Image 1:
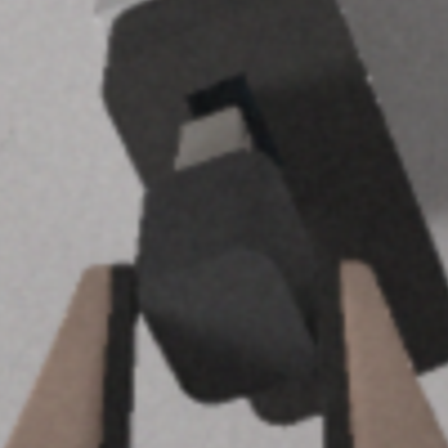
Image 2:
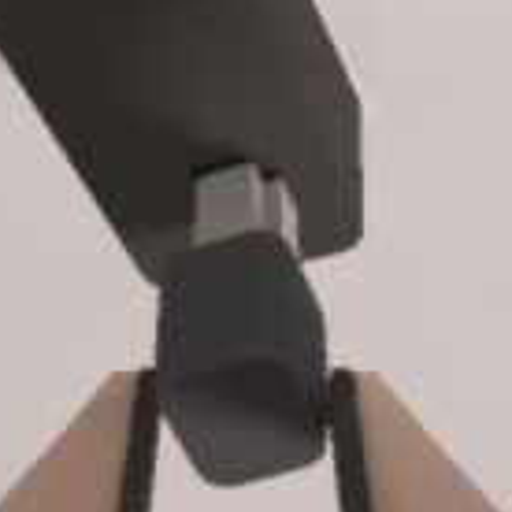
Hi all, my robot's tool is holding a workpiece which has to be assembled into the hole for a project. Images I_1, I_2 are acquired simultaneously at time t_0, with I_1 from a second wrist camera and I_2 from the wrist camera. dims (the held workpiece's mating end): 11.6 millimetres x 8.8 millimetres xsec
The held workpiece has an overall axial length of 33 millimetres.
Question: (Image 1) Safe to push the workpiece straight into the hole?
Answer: Not yet. Swing the workpiece's back end 3.5° to the right and 6.4° nearer to the camera, pivoting on its leading end. Move the workpiece 1.0 mm to the right and 1.8 mm nearer to the camera. Then guide it straight in.
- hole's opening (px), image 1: [234, 131]
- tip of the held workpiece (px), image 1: [228, 158]
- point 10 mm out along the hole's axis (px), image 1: [238, 163]
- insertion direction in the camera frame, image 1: [-0.05, -0.28, 0.96]
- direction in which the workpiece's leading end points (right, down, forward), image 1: [-0.01, -0.40, 0.92]
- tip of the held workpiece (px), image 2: [243, 207]
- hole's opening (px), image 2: [238, 197]
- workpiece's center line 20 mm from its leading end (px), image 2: [243, 327]
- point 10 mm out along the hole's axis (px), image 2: [233, 259]
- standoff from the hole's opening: 3.6 mm
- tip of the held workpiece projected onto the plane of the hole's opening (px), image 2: [244, 185]
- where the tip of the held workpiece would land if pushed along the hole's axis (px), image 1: [227, 146]

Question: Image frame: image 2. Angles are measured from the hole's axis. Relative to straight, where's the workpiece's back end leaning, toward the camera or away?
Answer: It's leaning toward the camera.

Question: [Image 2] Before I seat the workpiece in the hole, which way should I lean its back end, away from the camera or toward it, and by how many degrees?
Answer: Away from the camera, by 6.9 degrees.
